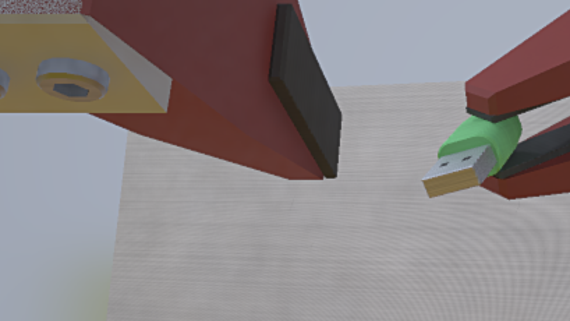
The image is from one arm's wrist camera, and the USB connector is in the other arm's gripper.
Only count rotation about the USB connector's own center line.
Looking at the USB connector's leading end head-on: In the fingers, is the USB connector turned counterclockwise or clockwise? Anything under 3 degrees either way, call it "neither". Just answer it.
Counterclockwise
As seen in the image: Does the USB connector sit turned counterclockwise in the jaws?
Yes
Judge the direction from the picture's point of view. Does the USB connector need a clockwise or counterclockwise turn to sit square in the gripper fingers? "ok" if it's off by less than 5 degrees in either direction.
Clockwise
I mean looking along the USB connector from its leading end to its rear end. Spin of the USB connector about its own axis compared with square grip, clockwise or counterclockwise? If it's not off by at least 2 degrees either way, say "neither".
Counterclockwise
